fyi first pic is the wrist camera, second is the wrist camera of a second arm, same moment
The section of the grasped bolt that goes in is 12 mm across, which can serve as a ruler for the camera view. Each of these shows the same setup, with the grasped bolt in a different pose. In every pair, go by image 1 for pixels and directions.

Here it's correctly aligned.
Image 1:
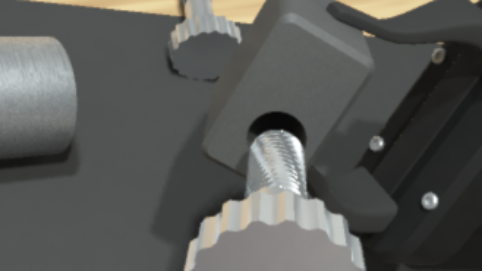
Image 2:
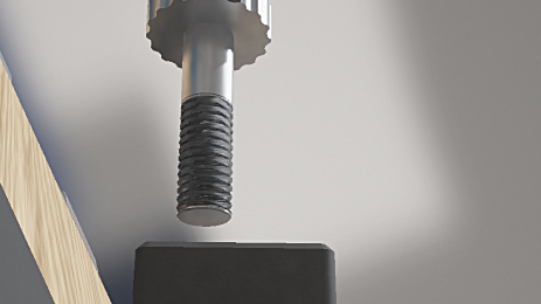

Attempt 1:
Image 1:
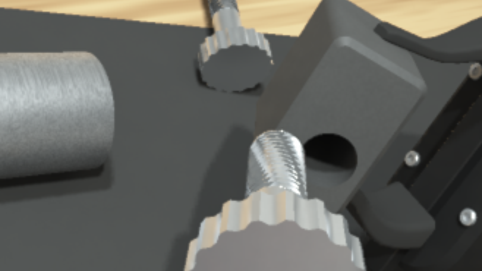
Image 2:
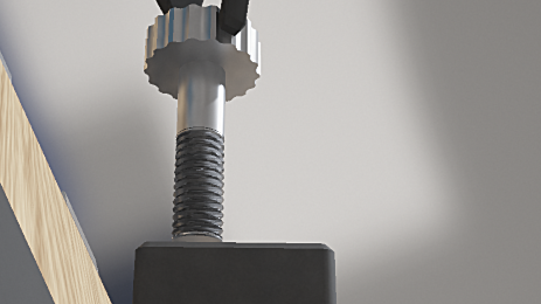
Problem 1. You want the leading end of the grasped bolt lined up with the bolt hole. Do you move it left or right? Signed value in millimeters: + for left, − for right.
-11.0
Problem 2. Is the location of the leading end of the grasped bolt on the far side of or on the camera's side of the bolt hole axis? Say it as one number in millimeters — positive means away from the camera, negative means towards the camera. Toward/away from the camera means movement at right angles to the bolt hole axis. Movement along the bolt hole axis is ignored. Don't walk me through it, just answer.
-5.3
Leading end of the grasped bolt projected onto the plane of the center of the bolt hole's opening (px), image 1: x=276, y=142
